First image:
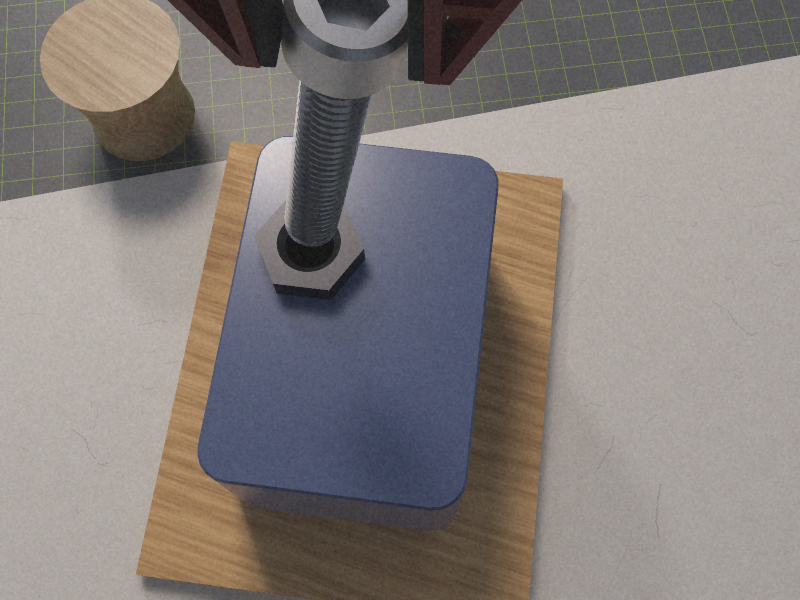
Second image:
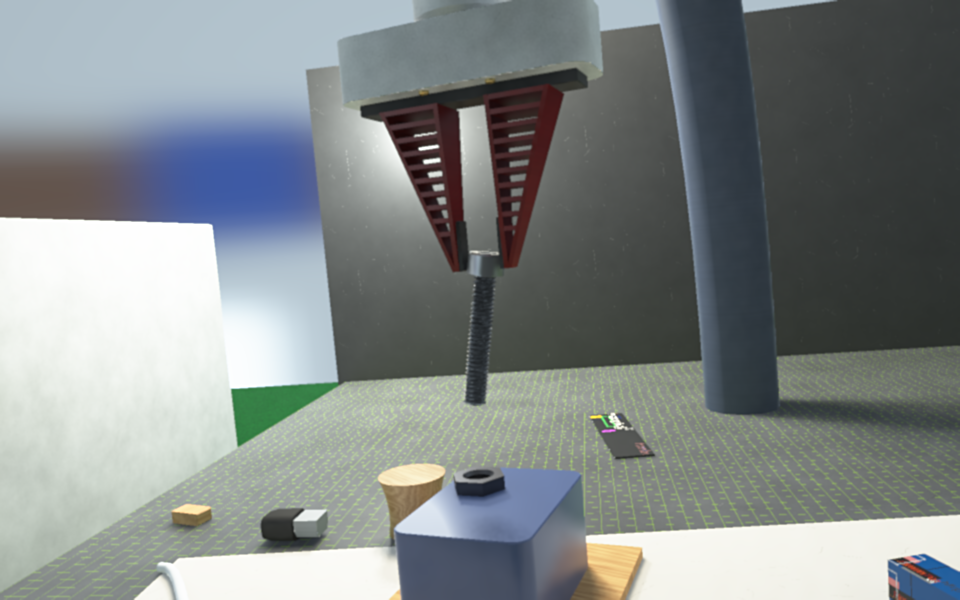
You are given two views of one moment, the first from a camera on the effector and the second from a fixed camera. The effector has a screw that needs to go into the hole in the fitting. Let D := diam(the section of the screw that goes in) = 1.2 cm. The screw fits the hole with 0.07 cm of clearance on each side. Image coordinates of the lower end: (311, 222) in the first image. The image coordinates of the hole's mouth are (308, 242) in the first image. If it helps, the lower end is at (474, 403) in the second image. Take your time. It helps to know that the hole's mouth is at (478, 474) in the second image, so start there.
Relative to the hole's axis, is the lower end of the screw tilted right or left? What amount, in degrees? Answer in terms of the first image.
Left, 10 degrees
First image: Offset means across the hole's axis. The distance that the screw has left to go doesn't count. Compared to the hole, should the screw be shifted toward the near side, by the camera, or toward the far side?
Toward the far side, 15.0 mm.
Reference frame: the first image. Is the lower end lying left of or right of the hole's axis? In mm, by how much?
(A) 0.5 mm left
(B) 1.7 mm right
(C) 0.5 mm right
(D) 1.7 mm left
B
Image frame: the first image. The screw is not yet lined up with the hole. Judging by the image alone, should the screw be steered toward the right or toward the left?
Toward the left
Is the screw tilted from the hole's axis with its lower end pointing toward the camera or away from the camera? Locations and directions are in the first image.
Away
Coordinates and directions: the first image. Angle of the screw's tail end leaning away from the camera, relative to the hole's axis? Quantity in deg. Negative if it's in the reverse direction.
-4
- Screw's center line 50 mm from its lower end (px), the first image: (332, 103)
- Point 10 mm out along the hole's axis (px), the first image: (304, 226)
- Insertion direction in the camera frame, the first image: [0.01, 0.33, 0.94]
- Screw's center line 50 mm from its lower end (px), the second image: (482, 307)
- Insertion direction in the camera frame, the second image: [0.09, 0.99, 0.08]
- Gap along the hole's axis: 42.5 mm
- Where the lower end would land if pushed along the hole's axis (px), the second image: (481, 483)
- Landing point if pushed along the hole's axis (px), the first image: (328, 290)
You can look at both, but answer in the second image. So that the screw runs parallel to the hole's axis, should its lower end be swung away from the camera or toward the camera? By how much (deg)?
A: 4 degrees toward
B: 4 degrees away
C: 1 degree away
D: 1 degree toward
A
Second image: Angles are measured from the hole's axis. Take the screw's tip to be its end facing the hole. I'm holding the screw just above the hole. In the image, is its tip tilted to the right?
No
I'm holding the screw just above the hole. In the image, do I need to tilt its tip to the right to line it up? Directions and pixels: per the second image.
Yes
